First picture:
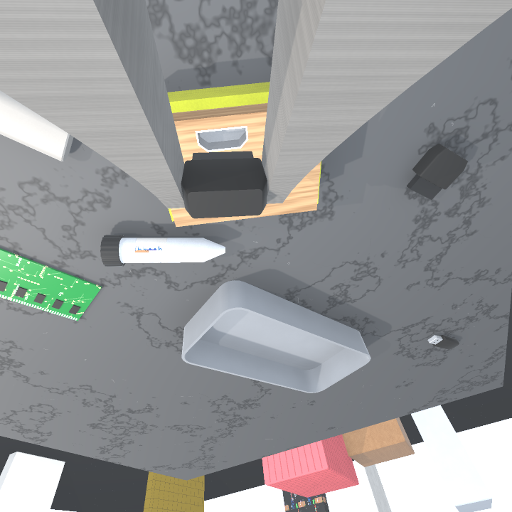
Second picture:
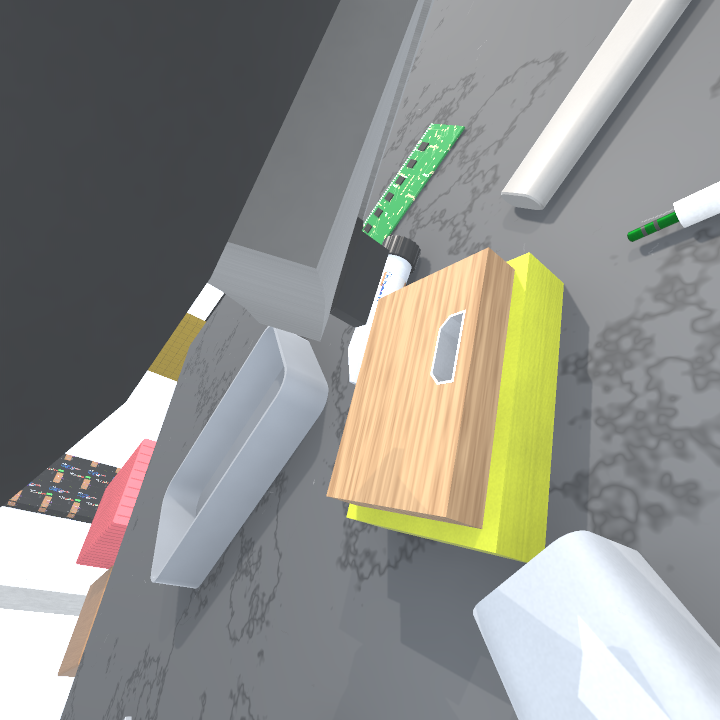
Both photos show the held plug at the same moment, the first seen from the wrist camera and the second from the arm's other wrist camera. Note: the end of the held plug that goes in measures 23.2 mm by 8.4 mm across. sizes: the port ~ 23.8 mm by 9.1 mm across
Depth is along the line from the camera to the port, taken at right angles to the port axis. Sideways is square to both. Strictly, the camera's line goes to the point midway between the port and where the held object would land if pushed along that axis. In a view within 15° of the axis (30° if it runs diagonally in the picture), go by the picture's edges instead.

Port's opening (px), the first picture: (222, 139)
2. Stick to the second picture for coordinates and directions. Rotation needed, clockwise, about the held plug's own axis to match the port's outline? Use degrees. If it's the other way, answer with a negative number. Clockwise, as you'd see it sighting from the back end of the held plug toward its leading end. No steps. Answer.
-5
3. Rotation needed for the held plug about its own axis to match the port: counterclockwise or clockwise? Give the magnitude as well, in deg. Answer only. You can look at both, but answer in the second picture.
Counterclockwise, 5°
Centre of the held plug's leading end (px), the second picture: (369, 290)
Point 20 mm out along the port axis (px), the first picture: (223, 155)
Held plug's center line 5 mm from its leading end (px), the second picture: (355, 281)
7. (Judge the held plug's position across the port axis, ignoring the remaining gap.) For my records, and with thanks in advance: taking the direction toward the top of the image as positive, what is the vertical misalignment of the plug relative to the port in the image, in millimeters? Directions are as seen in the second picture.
+2.2 mm
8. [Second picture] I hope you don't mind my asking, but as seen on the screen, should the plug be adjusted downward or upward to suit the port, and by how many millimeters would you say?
Downward, 2.2 mm
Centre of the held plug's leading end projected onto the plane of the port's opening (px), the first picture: (221, 132)
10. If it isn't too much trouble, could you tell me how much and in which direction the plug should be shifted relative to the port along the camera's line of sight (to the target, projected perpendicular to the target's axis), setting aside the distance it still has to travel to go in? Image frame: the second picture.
3.0 mm away from the camera
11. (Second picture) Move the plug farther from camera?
Yes
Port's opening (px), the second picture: (446, 347)
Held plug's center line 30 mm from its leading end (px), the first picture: (225, 199)
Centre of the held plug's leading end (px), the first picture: (223, 161)
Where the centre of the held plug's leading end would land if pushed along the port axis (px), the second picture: (455, 345)
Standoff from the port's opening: 35.6 mm
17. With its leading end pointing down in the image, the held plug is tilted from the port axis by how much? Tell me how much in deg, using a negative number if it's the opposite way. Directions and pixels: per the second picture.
0
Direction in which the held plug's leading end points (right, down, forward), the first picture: [-0.11, -0.65, 0.75]
